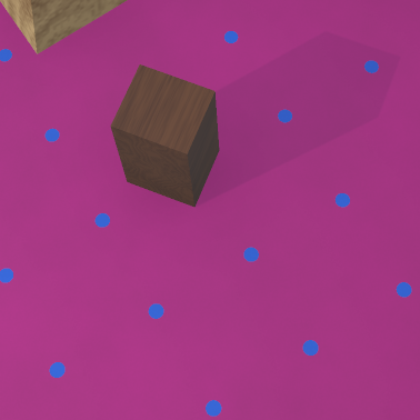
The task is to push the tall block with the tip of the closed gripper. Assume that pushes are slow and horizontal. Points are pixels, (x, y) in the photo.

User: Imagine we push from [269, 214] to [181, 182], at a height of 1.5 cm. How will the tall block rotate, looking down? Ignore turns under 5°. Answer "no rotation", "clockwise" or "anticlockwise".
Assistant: clockwise
